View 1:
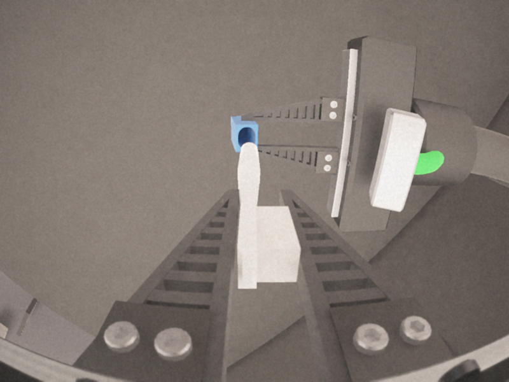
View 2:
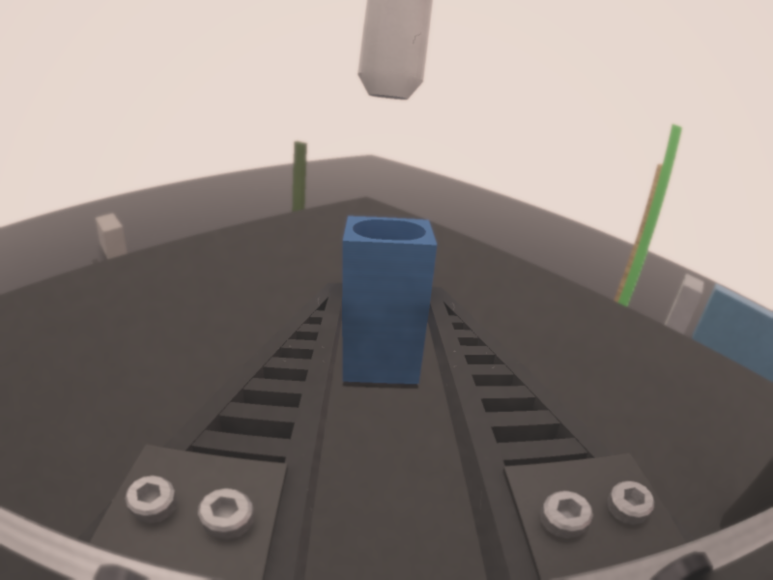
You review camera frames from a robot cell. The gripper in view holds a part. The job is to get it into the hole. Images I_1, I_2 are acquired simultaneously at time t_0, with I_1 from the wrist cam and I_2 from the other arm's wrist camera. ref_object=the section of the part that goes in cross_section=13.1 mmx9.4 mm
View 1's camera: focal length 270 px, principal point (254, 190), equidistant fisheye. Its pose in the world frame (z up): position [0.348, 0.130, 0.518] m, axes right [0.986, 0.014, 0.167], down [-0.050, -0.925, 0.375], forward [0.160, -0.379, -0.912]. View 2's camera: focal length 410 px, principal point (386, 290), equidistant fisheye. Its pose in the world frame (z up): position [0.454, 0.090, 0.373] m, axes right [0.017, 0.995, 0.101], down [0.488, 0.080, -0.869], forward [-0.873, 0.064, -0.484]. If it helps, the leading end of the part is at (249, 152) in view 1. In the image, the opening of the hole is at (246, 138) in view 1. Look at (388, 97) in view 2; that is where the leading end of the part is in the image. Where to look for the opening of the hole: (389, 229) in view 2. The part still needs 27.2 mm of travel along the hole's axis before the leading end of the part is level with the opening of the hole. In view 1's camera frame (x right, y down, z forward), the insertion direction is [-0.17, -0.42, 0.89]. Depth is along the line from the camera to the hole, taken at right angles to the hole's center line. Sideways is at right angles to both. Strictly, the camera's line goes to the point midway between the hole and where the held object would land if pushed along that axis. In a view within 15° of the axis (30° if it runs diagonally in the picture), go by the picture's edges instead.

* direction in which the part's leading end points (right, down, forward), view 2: [-0.11, 0.93, 0.34]
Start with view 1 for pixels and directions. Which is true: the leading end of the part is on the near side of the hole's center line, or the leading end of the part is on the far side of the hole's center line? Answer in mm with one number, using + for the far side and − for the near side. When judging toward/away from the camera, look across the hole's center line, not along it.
0
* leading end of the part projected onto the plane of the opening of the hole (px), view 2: (380, 224)
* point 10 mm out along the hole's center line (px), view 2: (392, 183)
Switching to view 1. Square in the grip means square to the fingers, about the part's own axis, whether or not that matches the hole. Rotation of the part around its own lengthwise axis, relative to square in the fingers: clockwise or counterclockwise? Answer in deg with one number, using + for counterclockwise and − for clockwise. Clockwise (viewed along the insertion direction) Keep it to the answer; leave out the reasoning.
0
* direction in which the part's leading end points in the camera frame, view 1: [-0.01, -0.37, 0.93]
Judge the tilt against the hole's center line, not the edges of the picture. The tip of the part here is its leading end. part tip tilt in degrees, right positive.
6
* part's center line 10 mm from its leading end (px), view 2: (393, 49)
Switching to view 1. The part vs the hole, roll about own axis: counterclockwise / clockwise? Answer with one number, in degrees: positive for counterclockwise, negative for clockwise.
0
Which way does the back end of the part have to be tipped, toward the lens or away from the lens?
Away from the lens
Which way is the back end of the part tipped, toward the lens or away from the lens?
Toward the lens
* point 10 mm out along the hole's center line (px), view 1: (249, 141)
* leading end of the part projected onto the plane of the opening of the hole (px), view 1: (243, 140)
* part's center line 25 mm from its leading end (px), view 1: (249, 164)
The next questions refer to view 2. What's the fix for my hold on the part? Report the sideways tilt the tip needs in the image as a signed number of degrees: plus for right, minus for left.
3°
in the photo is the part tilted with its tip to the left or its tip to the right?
left
